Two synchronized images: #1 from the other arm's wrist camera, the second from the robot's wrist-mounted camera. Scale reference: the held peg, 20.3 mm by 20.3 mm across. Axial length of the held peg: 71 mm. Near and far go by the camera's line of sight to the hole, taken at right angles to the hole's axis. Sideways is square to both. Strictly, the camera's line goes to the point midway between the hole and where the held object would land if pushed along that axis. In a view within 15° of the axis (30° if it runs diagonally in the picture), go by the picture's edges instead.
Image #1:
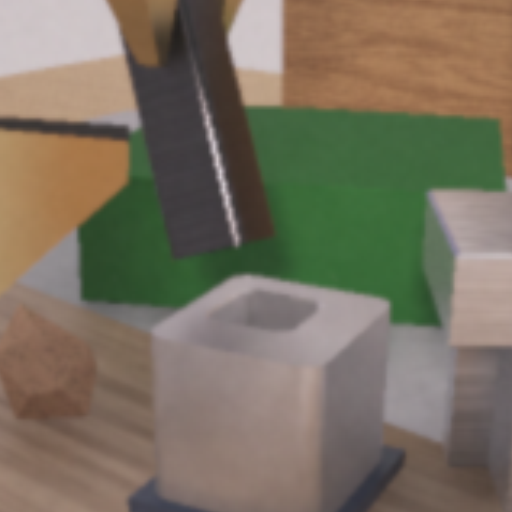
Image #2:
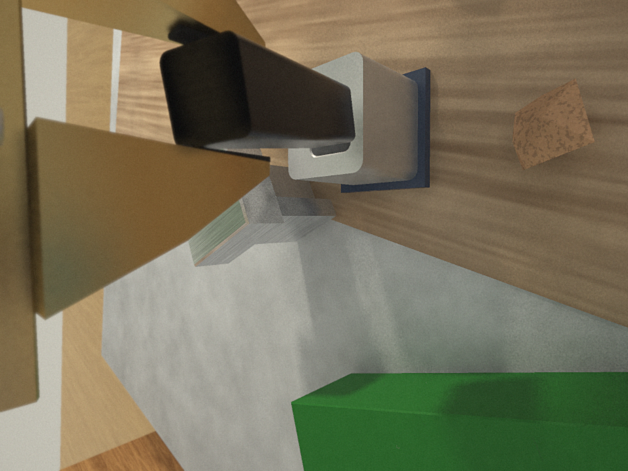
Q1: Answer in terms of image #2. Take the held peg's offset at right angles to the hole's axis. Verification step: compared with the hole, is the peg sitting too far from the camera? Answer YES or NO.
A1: NO

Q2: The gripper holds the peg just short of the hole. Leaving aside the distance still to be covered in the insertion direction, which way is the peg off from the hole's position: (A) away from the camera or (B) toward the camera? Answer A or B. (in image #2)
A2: B

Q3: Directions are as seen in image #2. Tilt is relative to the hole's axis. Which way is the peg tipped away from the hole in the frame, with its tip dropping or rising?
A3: rising

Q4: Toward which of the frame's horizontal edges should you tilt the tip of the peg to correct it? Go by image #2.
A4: Toward the bottom edge

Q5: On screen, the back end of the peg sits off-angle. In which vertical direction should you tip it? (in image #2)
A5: Up

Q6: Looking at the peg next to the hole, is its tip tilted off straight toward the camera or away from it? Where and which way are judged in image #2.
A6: Its tip is tilted off away from the camera.

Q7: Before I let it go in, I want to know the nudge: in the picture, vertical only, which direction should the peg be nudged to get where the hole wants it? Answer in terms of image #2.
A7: Down
